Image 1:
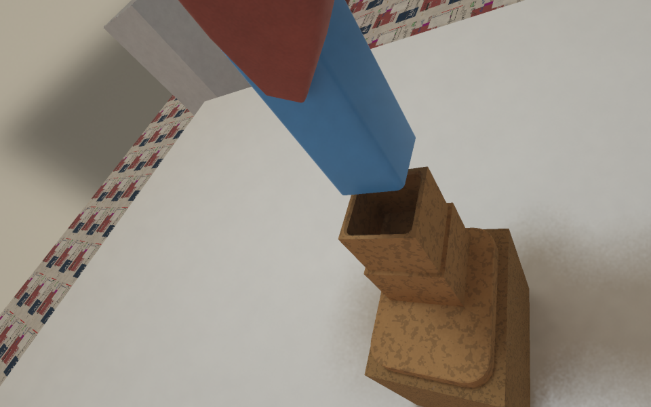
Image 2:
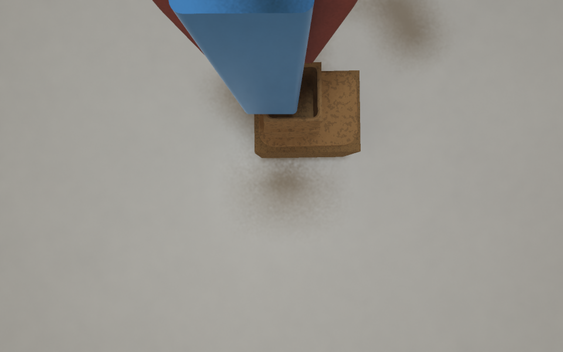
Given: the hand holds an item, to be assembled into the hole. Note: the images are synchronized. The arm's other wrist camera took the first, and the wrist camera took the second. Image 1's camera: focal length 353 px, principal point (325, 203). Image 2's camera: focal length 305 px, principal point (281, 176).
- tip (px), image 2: (270, 87)
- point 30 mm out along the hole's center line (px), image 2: (293, 75)
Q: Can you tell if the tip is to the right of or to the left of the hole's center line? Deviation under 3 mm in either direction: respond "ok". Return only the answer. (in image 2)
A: left
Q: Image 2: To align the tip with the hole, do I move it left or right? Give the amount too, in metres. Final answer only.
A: right, 0.012 m
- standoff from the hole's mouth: 0.011 m
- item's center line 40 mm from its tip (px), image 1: (328, 91)
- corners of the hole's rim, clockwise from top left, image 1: (360, 179), (421, 171), (410, 232), (344, 234)
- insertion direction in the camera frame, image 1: [0.51, 0.57, 0.65]
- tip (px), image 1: (377, 165)
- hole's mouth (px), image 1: (382, 203)
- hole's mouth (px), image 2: (292, 91)
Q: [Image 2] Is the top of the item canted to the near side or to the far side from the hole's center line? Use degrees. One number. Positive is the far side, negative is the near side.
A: -1
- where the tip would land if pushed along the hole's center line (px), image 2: (271, 92)
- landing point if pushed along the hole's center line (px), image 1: (387, 180)
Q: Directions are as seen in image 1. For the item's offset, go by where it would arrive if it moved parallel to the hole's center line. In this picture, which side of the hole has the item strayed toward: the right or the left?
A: It has strayed toward the right.
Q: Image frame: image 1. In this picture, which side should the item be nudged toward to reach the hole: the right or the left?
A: It should be nudged toward the left.
